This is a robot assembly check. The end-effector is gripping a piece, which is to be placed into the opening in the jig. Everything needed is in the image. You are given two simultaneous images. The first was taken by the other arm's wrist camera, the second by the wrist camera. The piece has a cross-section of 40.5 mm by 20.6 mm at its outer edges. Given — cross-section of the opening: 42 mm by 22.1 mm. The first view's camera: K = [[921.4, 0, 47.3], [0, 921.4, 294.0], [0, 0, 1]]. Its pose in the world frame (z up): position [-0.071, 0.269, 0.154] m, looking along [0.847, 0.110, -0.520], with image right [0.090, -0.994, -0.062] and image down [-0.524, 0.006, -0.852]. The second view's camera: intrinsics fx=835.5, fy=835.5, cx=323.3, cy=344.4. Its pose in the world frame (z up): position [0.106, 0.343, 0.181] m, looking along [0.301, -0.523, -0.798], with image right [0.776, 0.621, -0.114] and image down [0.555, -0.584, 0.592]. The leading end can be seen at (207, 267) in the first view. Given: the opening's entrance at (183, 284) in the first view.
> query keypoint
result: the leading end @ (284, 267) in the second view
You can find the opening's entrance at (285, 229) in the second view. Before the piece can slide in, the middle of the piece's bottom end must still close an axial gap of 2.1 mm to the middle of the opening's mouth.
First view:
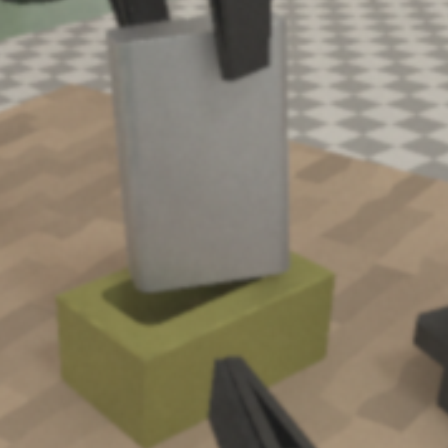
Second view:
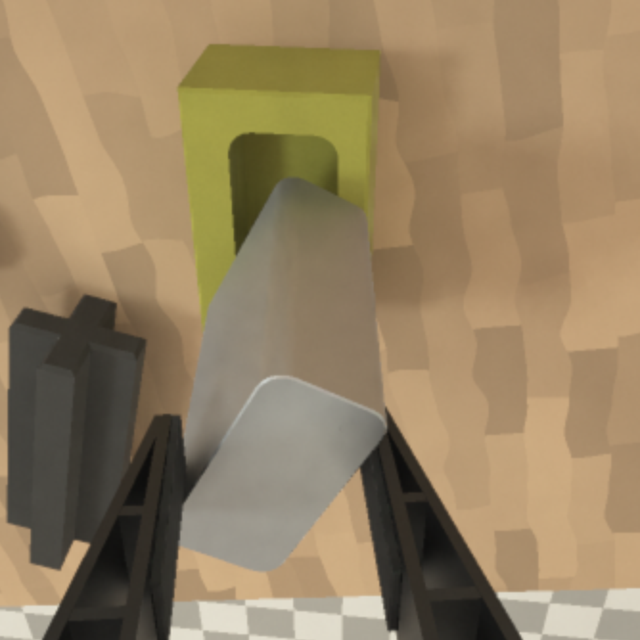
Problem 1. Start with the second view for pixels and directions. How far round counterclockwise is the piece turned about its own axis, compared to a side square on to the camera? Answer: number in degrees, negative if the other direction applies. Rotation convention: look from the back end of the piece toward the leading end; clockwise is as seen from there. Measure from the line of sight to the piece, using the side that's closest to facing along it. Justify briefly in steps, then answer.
Across its leading end, its midline runs from (240, 247) to (326, 287)
Square to the camera, that would run from (236, 264) to (332, 271)
So it's rolled about 24° clockwise
Answer: -24

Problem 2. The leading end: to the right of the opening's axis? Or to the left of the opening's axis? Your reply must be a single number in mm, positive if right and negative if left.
+2.3

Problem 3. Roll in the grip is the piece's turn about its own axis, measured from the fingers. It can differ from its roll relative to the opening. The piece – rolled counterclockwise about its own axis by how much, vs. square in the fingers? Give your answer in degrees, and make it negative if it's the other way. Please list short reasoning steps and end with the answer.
Across its leading end, its midline runs from (240, 247) to (326, 287)
Square in the fingers, that would run from (236, 267) to (332, 268)
So it's rolled about 28° clockwise
Answer: -28

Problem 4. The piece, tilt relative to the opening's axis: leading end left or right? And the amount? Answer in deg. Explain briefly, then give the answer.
Leading end at (284, 267)
50 mm back along its center line: (274, 426)
If it were straight, that would be at (238, 424)
The difference has a component of 34.6 px right
At about 6.05 px/mm, that's 34.6 / 6.05 = 5.7 mm
Its back end leans asin(5.7 / 50) = 7° that way, so its leading end points left
Answer: 7 degrees left

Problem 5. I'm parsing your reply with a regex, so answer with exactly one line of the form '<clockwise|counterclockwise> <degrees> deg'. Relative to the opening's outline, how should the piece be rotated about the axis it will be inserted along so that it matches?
counterclockwise 28 deg

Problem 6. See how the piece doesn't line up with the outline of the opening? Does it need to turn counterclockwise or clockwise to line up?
counterclockwise

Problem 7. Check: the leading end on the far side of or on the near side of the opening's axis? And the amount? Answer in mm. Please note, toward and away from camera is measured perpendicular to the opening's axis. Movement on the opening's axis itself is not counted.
7.8 mm to the far side
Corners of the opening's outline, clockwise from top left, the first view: (94, 293), (215, 244), (272, 274), (147, 330)
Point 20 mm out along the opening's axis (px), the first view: (184, 215)
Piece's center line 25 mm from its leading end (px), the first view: (202, 178)
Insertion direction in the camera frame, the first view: [0.06, 0.85, 0.52]
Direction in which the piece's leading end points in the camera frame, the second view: [0.00, -0.60, 0.80]
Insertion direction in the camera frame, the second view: [0.11, -0.59, 0.80]
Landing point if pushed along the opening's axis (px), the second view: (286, 262)
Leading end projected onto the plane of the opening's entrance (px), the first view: (206, 274)

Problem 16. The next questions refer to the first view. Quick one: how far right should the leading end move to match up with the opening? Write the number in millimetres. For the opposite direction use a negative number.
-6.0

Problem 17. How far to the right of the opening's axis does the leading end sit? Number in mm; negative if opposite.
+6.0
